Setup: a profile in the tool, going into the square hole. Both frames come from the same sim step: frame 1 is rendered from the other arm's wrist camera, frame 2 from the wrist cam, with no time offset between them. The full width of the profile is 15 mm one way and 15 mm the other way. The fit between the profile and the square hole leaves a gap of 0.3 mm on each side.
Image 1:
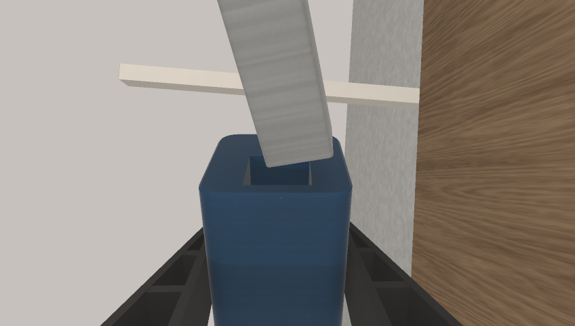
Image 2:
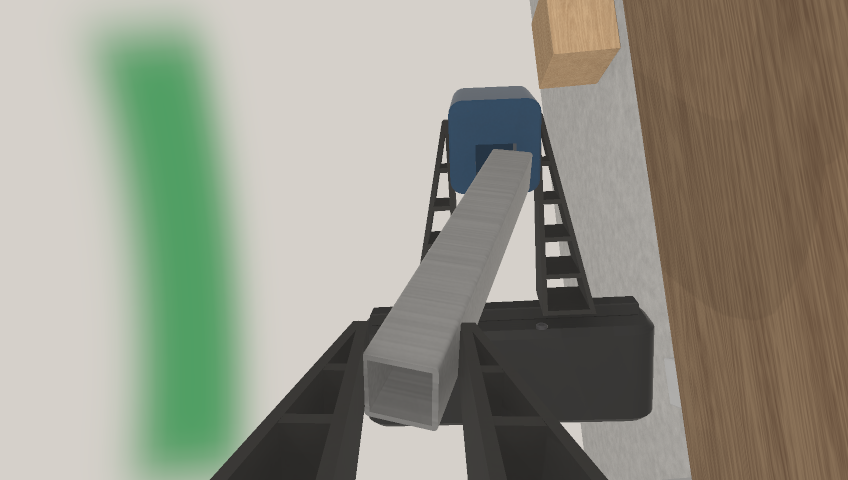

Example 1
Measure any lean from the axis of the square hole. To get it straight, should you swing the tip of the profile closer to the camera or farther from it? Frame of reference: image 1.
closer
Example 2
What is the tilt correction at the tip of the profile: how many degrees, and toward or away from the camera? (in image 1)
5° toward the camera
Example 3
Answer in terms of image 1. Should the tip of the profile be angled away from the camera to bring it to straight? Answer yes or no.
no
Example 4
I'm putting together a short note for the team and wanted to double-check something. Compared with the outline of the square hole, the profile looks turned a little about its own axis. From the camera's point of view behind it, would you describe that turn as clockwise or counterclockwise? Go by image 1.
Clockwise
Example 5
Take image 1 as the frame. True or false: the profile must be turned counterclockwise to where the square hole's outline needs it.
True
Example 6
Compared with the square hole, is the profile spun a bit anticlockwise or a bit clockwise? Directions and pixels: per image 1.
clockwise
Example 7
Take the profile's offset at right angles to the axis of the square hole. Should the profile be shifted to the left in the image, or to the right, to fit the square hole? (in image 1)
It should be shifted to the left.
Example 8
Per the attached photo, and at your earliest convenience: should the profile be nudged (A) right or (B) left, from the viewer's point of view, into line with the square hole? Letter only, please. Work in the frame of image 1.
B
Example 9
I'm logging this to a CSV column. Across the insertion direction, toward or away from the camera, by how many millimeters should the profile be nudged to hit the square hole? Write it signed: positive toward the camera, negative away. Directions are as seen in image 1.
-0.8
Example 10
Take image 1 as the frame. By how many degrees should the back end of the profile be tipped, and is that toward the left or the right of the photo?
13°, toward the right.
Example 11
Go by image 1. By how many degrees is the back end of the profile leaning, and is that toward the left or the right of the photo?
13°, toward the left.
